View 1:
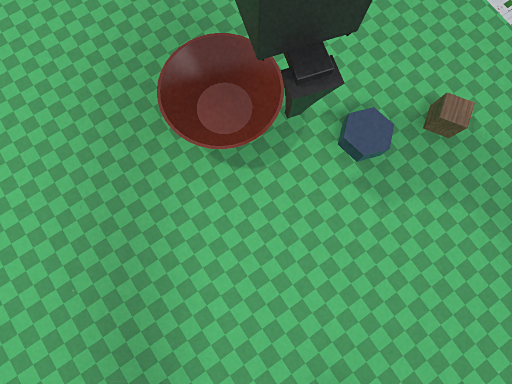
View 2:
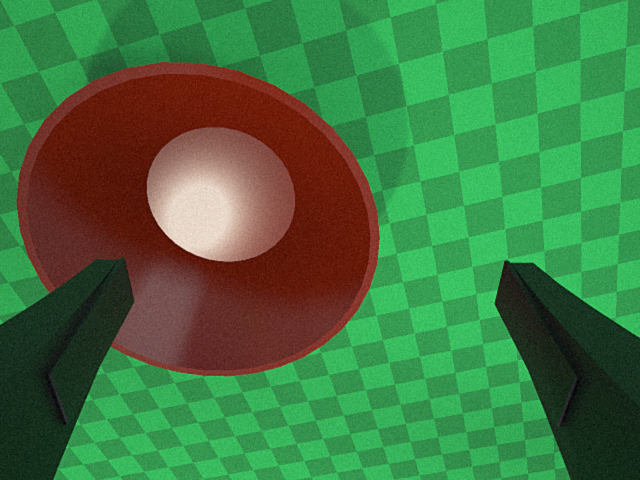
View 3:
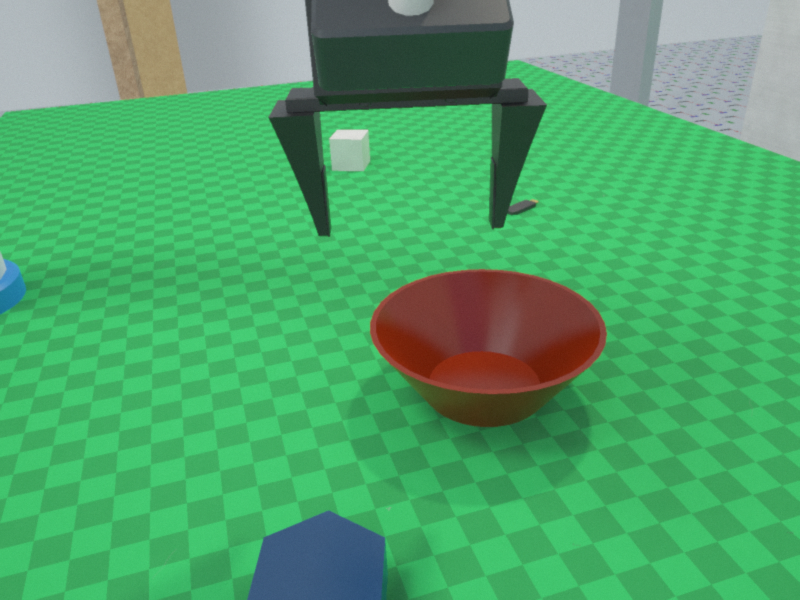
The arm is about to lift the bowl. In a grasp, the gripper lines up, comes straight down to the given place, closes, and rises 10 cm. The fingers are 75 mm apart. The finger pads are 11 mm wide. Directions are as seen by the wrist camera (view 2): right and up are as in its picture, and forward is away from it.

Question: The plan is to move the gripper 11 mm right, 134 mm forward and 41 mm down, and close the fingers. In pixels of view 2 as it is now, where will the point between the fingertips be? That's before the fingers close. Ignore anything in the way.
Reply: (341, 343)

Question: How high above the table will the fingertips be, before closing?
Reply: 29 mm

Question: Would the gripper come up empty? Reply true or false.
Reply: true
